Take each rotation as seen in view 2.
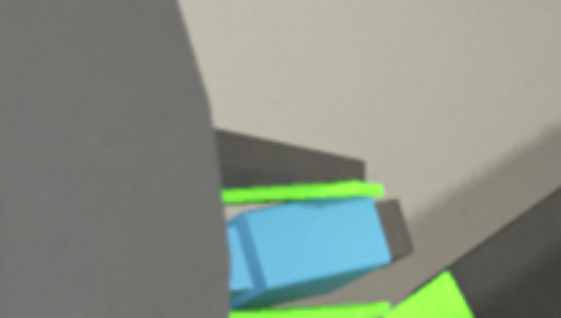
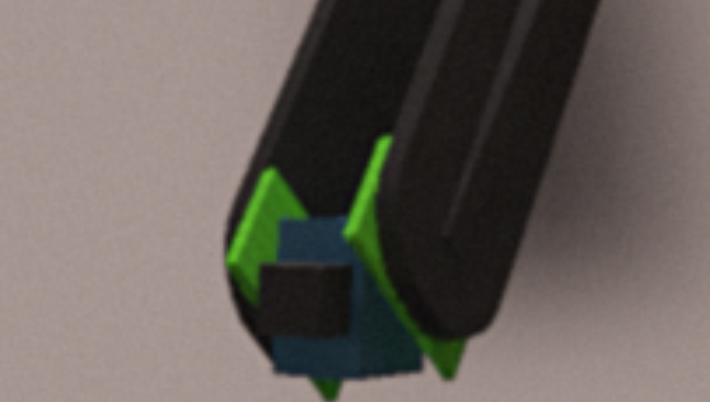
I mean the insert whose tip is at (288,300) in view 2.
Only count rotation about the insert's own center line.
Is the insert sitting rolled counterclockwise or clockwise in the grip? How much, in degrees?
14° clockwise
